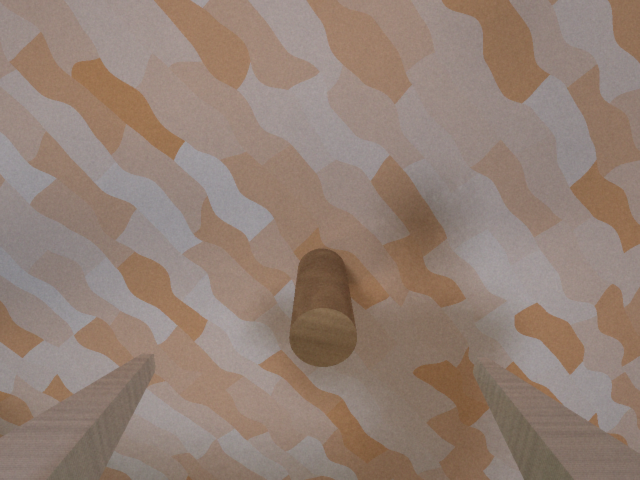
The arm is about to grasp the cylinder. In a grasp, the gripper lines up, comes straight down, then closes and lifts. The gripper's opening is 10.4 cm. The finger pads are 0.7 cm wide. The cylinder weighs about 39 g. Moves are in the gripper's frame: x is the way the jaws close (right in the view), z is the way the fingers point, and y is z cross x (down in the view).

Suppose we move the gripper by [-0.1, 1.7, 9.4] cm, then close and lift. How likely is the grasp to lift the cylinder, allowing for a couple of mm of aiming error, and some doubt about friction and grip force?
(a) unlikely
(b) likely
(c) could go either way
b

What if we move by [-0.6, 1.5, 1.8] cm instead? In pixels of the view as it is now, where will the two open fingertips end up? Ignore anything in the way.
[161, 365] and [434, 368]

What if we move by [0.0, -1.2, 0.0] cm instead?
[150, 328] and [479, 332]

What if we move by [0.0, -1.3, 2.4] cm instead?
[176, 293] and [454, 296]

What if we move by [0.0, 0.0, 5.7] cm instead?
[203, 285] and [428, 288]
